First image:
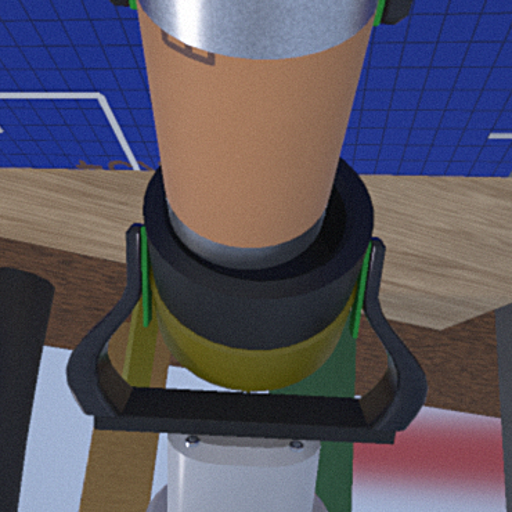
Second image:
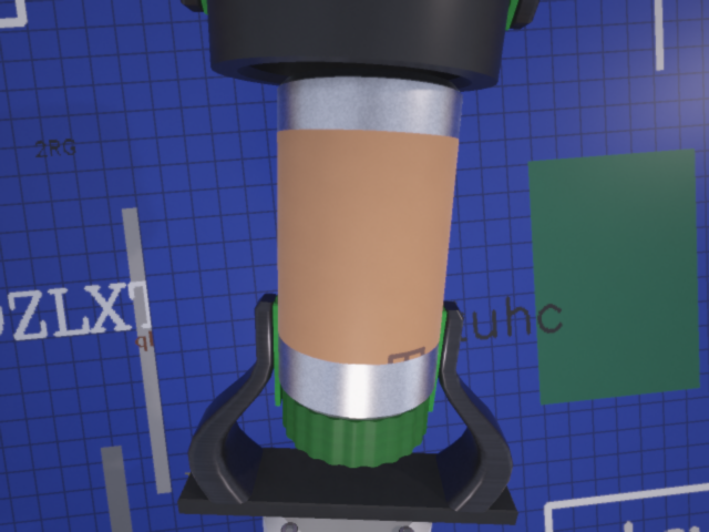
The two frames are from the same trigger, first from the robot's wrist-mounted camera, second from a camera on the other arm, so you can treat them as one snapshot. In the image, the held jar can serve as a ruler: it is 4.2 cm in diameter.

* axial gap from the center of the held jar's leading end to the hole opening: 1.5 mm
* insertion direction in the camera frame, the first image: [-0.04, 0.52, 0.85]
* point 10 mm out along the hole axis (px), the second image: (353,124)
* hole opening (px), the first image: (259,204)
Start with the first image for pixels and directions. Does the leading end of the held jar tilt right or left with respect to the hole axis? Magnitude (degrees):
0°
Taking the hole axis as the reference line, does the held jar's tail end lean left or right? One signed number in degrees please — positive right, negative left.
0
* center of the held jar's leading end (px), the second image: (370,86)
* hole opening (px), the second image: (355,80)
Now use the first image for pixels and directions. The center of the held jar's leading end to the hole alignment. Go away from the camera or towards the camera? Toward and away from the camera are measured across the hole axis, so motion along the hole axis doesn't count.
away
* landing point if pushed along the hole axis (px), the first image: (246,213)
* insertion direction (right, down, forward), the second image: [0.05, -0.95, -0.31]
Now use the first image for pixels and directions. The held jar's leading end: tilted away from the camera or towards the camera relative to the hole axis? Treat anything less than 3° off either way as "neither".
away
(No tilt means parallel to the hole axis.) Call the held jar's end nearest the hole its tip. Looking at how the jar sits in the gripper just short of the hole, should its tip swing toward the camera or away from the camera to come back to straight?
Its tip should swing 4° toward the camera.
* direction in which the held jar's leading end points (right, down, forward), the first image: [-0.04, 0.45, 0.89]
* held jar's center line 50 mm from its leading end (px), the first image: (254,32)
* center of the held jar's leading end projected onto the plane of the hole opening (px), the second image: (370,79)
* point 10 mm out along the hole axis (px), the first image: (261,176)
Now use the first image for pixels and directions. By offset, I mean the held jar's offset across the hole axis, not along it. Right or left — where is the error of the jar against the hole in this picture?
Left
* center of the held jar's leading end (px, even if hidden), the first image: (246,209)
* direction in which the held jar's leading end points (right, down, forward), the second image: [0.04, -0.97, -0.24]
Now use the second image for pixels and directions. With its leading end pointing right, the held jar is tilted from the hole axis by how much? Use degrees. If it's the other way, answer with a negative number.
0
